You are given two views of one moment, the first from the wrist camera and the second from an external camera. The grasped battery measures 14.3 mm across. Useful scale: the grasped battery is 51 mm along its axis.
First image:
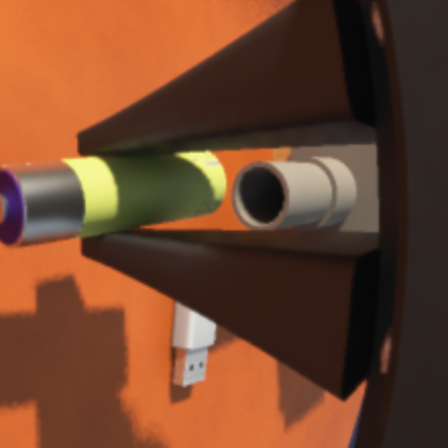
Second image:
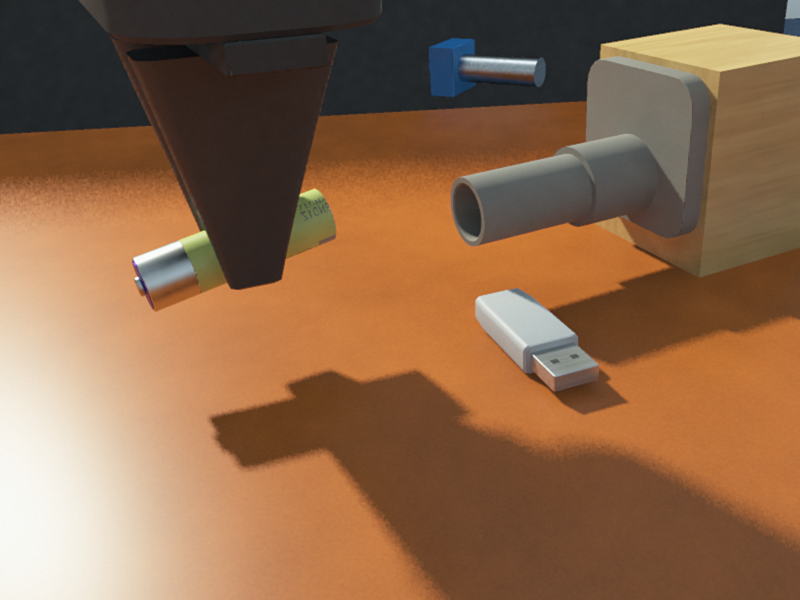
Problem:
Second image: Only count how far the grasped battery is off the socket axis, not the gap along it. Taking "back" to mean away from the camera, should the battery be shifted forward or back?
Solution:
forward

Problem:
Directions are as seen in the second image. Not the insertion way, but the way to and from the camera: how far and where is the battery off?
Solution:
1 mm too far from the camera

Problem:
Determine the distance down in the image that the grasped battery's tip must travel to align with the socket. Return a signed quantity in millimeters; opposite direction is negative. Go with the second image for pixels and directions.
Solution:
8

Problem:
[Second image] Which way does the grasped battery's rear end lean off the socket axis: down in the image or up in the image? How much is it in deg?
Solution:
8 deg down
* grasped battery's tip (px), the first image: (202, 182)
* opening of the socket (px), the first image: (259, 196)
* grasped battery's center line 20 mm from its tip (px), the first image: (136, 191)
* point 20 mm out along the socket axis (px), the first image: (223, 199)
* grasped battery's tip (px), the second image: (325, 214)
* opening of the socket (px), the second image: (466, 212)
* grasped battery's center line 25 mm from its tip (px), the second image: (237, 248)
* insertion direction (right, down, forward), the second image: [0.91, -0.24, 0.34]
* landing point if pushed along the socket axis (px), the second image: (458, 184)
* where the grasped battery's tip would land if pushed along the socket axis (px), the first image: (279, 180)

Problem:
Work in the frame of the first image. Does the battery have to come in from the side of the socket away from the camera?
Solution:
No

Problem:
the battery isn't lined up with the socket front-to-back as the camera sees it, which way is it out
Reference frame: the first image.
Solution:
forward, toward the camera

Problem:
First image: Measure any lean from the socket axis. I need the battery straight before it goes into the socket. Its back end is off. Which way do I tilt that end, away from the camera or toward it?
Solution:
Toward the camera.

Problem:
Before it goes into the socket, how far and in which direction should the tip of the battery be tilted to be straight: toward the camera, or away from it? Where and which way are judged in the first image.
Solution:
8° away from the camera
